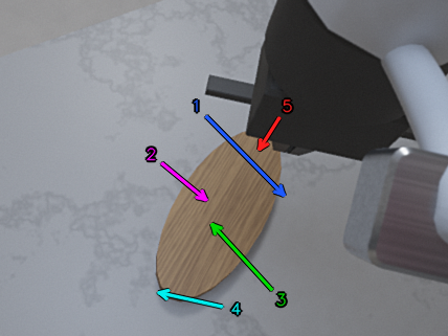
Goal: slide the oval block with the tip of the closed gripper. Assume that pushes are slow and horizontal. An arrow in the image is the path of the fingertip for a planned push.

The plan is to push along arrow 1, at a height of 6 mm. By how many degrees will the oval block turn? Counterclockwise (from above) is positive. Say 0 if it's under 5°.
-40
